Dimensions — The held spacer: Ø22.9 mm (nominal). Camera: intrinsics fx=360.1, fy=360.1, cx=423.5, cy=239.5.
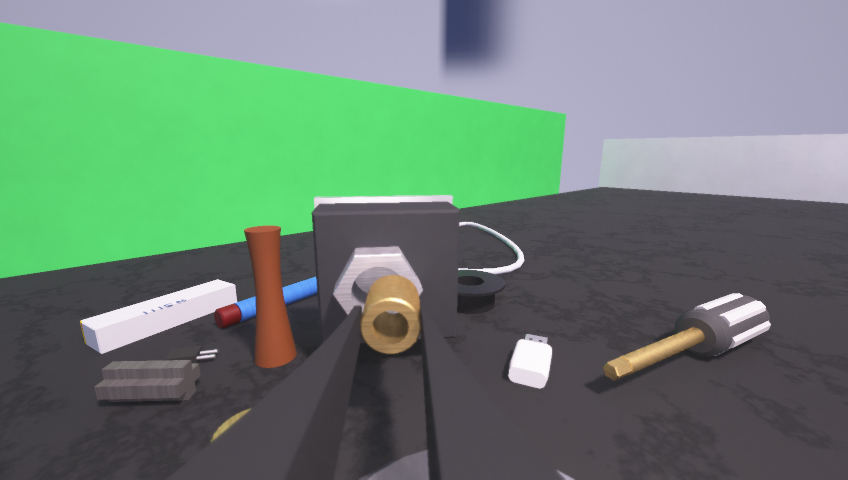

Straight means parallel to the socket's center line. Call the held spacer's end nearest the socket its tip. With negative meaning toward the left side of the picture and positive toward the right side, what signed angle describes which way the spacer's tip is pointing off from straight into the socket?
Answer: +6°
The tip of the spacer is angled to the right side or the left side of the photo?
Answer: It is angled to the right side.
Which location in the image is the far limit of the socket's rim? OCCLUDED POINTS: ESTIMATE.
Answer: [381, 317]
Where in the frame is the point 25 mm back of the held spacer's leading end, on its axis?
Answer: [390, 325]
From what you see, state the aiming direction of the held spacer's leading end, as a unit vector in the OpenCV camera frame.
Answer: [-0.04, -0.24, 0.97]
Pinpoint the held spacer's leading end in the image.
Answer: [393, 299]
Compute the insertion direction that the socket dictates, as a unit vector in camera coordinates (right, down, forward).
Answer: [-0.15, -0.23, 0.96]
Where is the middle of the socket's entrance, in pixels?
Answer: [378, 292]
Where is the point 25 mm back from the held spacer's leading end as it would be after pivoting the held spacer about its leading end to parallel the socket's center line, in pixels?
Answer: [397, 325]
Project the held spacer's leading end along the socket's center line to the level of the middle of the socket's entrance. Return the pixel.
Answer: [392, 291]
